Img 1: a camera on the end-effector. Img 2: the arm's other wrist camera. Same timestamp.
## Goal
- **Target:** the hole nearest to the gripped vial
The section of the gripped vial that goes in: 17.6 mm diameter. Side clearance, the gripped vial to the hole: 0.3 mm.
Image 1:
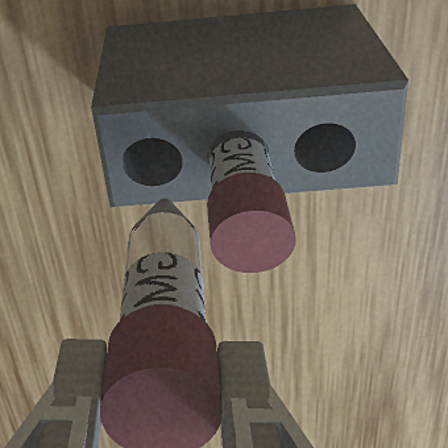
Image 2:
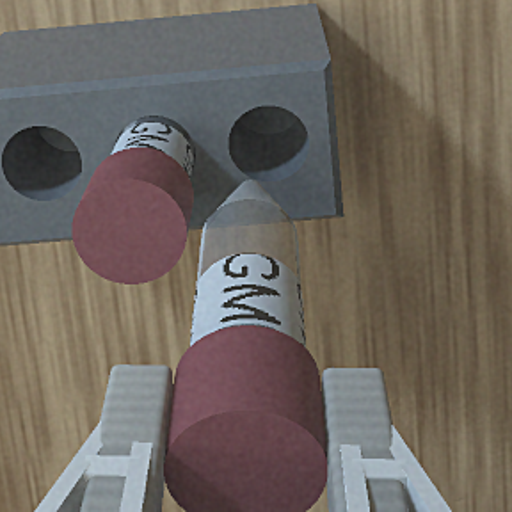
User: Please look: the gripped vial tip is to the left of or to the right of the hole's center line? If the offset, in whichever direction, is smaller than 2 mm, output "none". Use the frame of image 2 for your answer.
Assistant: left
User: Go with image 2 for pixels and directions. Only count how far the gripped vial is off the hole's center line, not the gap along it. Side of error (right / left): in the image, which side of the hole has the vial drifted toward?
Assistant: Left
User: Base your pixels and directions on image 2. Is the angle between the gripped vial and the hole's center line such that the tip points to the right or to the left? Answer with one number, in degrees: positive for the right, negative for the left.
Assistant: -1
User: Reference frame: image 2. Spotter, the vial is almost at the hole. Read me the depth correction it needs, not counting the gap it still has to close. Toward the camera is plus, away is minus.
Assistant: +1.3 mm
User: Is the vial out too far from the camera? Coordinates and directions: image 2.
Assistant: Yes
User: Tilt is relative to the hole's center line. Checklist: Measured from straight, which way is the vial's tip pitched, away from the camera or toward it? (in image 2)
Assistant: The tip is pitched 8° toward the camera.
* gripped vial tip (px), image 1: (164, 205)
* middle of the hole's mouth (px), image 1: (152, 162)
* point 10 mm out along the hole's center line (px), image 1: (151, 184)
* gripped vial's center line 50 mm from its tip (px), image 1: (162, 356)
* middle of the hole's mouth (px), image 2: (268, 143)
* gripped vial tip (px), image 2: (250, 189)
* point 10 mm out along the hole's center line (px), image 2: (268, 162)
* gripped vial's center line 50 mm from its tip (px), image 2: (247, 394)
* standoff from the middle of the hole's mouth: 19.8 mm
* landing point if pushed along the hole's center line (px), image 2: (252, 148)
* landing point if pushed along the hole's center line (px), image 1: (164, 159)
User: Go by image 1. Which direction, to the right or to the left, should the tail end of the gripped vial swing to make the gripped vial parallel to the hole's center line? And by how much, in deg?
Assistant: right, 1°
